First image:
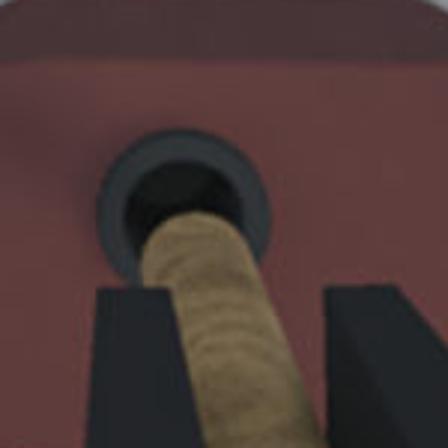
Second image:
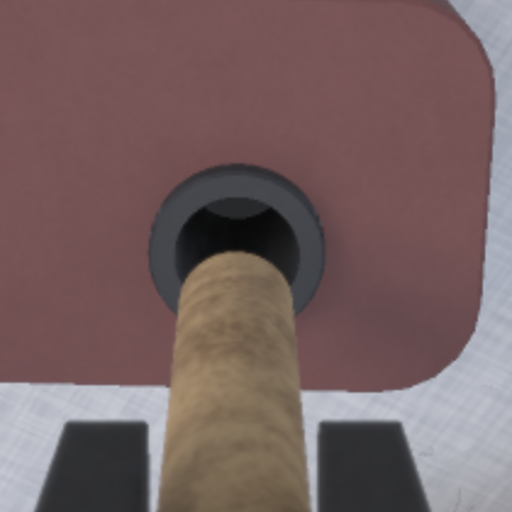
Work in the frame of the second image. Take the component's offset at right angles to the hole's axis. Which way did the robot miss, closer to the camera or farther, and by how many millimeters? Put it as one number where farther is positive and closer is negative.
-0.7 mm
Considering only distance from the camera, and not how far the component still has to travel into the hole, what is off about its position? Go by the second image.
It is too close to the camera
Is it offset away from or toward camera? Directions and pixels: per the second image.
Toward
